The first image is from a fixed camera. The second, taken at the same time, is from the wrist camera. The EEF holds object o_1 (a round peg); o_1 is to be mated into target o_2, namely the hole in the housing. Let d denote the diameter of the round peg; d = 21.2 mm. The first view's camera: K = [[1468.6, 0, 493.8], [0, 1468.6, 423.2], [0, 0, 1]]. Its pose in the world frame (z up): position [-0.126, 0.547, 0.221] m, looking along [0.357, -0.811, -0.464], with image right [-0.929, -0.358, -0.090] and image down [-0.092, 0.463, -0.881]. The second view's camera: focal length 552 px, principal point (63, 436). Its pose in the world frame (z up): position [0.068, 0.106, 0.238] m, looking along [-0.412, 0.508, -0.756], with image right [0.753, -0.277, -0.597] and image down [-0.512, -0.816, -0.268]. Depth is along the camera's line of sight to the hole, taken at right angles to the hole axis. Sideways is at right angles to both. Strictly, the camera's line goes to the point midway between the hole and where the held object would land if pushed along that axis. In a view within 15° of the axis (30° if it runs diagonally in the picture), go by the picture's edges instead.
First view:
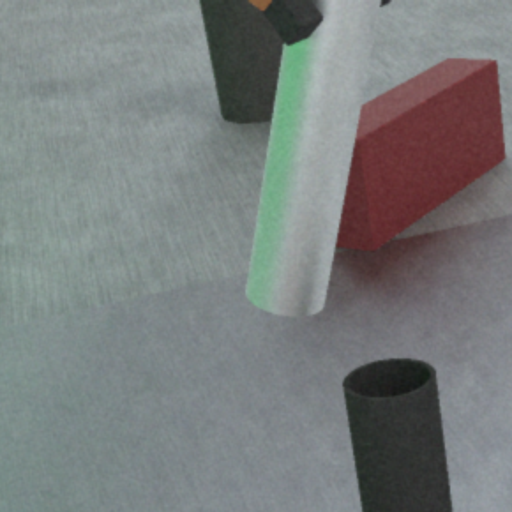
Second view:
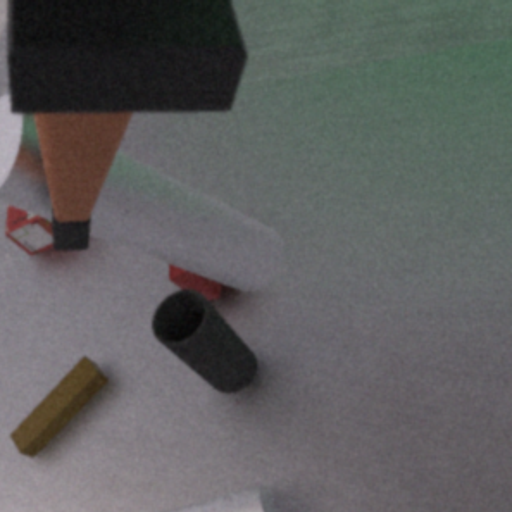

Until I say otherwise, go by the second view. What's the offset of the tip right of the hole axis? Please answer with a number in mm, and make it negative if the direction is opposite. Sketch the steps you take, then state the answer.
Tip at (255, 259), hole at (179, 317)
Gap along the axis ≈ 15.8 mm
Pushed straight in, it lands at (270, 282)
Its miss has a component of 91.9 px right
Scale that way ≈ 2.82 px/mm
Offset = 91.9 / 2.82 = 32.6 mm
Answer: +32.6

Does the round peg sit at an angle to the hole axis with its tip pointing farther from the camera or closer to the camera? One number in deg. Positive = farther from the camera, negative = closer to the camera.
+1

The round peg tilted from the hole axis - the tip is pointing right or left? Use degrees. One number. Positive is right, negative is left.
+18
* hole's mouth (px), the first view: (389, 378)
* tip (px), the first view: (285, 297)
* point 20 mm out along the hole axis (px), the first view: (379, 307)
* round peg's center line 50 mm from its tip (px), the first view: (314, 122)
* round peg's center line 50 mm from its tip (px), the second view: (155, 216)
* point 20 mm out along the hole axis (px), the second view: (155, 293)
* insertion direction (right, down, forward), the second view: [0.60, 0.27, 0.76]
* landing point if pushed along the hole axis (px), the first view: (294, 350)
